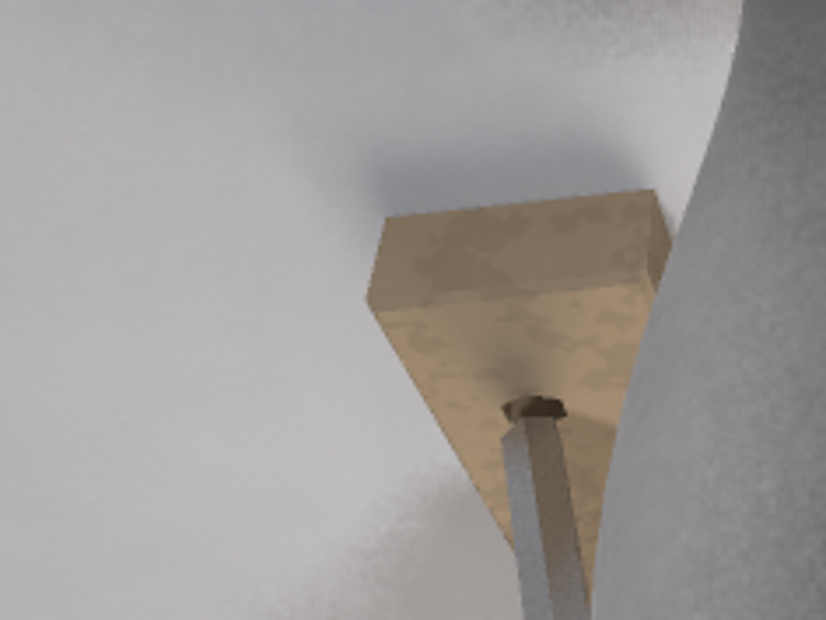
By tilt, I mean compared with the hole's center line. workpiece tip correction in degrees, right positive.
12

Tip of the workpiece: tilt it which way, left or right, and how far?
12° to the right

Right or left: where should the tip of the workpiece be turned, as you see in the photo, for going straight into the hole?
right

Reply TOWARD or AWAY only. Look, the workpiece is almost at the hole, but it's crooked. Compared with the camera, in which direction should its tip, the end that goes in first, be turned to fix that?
TOWARD

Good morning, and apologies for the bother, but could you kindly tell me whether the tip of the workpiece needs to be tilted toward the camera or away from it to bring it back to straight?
Toward

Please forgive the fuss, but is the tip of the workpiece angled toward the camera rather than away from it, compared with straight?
No
